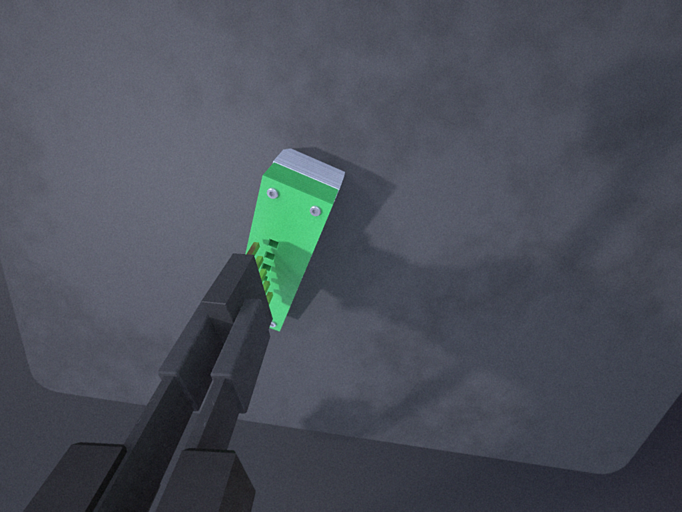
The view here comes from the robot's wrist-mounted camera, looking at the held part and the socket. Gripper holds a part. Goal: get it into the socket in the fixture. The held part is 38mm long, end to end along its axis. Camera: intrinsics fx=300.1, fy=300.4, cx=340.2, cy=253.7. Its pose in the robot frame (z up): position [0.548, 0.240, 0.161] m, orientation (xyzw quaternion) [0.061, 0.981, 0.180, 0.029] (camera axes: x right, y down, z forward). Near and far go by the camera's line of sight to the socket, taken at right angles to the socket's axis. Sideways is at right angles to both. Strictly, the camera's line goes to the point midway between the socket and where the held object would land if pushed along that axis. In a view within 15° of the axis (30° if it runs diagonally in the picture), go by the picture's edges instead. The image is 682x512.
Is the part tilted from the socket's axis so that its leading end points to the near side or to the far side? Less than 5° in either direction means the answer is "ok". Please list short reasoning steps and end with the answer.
If it were straight, the part would be seen about 48° from end-on
It's seen about 49° from end-on
Its tail end leans 49 - 48 = 1° to the far side, so its leading end points to the near side
Final answer: ok
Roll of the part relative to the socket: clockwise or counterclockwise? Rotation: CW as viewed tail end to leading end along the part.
Counterclockwise
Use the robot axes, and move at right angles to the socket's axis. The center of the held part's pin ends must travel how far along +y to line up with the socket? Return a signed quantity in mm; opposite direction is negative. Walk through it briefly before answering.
Move right ≈ 0.2 mm, along [-0.79, 0.61, -0.05]
Move to the far side ≈ 1.3 mm, along [0.59, 0.74, -0.32]
y: 0.2 × 0.61 + 1.3 × 0.74 = 1.1 mm
Final answer: +1.1
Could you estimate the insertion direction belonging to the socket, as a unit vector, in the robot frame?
[-0.16, -0.28, -0.95]
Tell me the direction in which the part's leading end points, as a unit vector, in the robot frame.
[-0.16, -0.31, -0.94]
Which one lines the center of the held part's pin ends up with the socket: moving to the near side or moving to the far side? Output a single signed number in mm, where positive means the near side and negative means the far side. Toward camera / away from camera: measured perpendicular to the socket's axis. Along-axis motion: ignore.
-1.3
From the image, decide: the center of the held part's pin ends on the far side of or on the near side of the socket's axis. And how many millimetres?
Near side, 1.3 mm
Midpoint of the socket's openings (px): (266, 267)
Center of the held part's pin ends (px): (264, 270)
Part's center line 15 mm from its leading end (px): (252, 294)
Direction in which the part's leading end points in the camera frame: [0.16, -0.64, 0.75]
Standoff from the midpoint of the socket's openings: 3.4 mm
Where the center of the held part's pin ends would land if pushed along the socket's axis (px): (266, 266)
